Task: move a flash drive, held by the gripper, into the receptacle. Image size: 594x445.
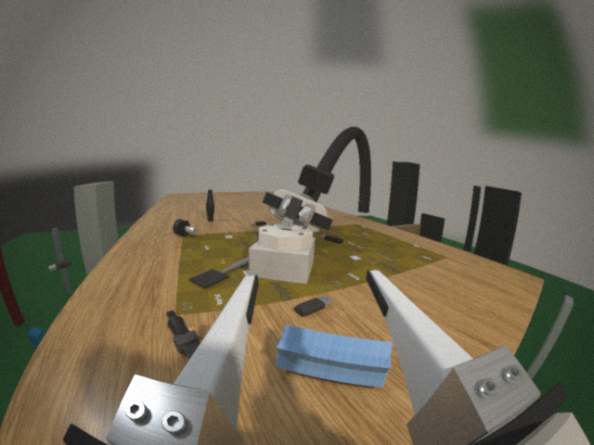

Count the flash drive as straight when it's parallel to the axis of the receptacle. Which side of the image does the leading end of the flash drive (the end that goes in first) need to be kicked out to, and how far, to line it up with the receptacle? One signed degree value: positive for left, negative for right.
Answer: -20°
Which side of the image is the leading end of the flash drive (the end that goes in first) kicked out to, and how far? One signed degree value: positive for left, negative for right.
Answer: 20°
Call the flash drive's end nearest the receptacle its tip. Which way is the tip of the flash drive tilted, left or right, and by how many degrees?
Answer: Left, 20 degrees
